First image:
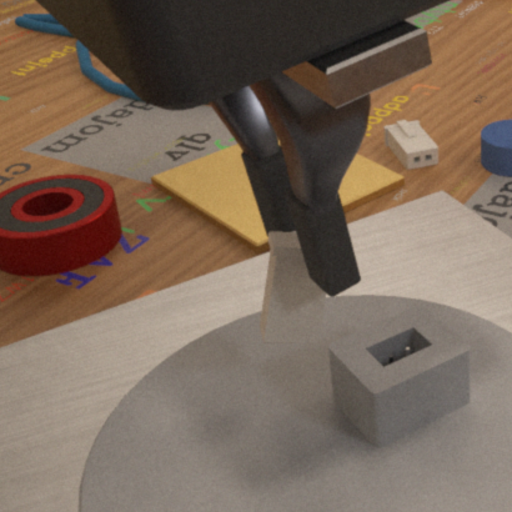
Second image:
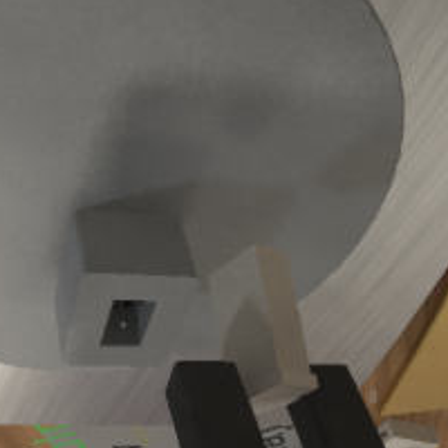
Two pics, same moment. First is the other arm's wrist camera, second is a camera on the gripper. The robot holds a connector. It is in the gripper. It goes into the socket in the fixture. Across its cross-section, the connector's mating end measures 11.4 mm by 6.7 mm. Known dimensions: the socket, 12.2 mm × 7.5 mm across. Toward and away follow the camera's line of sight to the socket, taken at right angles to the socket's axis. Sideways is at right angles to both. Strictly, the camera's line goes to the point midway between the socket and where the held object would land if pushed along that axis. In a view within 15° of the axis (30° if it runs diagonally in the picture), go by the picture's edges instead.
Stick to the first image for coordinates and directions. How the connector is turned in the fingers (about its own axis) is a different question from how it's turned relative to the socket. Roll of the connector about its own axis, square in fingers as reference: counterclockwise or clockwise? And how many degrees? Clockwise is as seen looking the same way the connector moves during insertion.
Clockwise, 18°

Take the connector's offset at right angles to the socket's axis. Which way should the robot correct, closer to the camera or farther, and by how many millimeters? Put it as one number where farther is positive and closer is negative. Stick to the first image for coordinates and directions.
-6 mm

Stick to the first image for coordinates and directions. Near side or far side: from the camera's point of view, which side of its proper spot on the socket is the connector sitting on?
Far side

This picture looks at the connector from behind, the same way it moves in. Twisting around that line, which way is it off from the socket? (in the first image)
Clockwise.

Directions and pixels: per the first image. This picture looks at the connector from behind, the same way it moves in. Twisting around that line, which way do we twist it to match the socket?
Counterclockwise.

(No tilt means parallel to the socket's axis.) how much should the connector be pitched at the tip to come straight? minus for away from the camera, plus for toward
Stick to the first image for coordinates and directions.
-8°

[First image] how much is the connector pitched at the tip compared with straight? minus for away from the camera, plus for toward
+8°

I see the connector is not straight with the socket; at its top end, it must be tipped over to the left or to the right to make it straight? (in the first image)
It must be tipped to the left.

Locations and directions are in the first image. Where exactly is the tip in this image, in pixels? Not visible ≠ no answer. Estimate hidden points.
(288, 335)

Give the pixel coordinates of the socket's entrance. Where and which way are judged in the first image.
(399, 346)

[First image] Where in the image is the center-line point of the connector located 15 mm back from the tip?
(298, 272)

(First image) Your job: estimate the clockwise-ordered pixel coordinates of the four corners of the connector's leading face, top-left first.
(259, 327), (312, 327), (318, 343), (263, 343)

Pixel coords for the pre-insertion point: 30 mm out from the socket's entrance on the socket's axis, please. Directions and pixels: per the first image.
(393, 225)

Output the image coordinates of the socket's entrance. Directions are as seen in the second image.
(127, 324)

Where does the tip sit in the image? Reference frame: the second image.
(246, 262)

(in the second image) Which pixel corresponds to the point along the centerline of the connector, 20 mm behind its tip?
(268, 384)

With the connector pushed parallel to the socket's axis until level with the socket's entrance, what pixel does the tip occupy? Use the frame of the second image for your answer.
(243, 254)

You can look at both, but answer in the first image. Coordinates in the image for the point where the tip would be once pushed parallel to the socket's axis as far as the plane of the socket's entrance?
(289, 341)

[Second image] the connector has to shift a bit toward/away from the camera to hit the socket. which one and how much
away, 9 mm

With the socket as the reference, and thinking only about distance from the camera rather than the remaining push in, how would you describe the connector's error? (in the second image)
Closer to the camera than the target
